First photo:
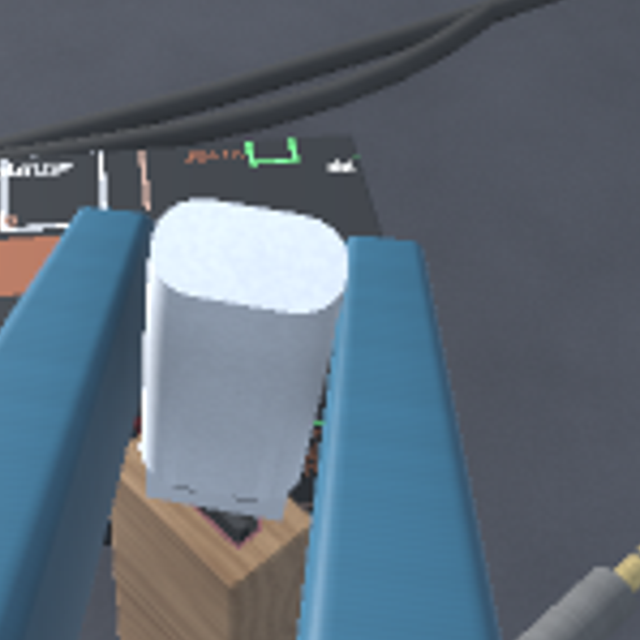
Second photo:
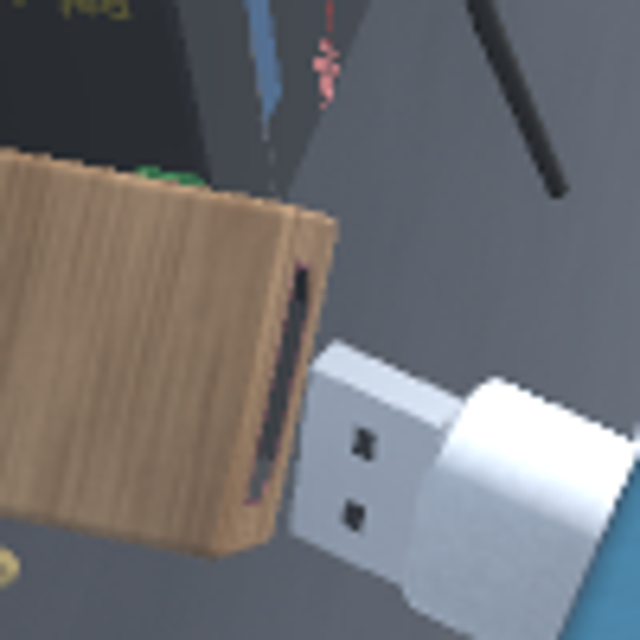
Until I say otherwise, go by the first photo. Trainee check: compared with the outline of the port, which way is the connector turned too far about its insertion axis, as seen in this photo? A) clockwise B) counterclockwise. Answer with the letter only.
B
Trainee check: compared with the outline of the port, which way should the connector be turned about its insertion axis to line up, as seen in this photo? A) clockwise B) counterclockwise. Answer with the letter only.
A
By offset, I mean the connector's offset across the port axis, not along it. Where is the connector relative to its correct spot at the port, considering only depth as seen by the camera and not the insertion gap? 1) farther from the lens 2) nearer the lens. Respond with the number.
2
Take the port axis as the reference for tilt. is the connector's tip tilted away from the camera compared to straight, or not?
yes
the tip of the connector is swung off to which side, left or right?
left
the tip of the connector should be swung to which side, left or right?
right
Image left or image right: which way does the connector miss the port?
Image right
